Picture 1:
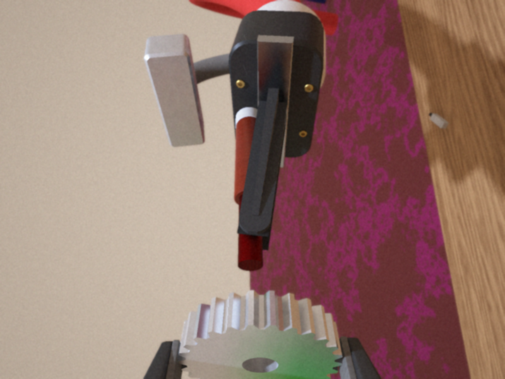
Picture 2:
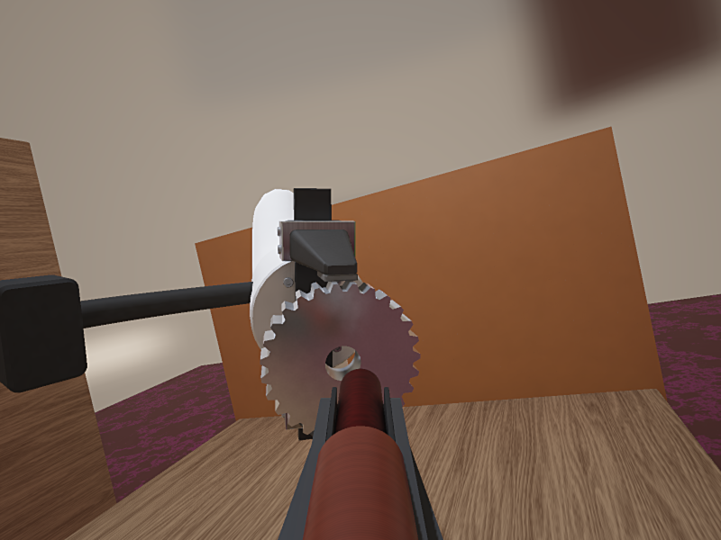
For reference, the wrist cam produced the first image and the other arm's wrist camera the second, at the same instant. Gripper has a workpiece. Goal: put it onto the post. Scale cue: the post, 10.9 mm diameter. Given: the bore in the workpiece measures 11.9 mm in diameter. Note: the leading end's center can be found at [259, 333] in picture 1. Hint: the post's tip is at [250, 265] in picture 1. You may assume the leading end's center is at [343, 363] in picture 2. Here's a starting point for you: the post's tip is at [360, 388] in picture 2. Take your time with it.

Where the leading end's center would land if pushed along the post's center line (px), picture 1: [258, 259]
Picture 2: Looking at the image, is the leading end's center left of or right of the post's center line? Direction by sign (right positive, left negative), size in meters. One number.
-0.0055
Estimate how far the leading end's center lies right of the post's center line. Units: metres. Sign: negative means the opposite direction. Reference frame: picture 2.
-0.0055
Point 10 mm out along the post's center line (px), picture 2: [360, 374]
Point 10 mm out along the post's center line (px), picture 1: [250, 288]
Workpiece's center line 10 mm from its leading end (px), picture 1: [260, 362]
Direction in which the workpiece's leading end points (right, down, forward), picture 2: [0.19, 0.14, -0.97]
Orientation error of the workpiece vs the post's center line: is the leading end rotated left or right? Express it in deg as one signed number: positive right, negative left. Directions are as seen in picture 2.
11
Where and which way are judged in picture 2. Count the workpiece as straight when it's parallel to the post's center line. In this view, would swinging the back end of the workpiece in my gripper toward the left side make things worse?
Yes
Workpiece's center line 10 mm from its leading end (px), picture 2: [338, 353]
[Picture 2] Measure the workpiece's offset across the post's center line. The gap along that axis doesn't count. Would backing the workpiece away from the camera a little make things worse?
Yes
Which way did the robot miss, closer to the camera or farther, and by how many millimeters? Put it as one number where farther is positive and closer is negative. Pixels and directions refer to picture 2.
+3.7 mm
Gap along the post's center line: 0.0290 m
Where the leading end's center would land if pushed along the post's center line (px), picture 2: [338, 400]
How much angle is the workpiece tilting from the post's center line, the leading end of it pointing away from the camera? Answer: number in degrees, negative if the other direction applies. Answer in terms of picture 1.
11
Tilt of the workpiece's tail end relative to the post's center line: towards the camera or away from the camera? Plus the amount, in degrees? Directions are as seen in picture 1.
Towards, 11°
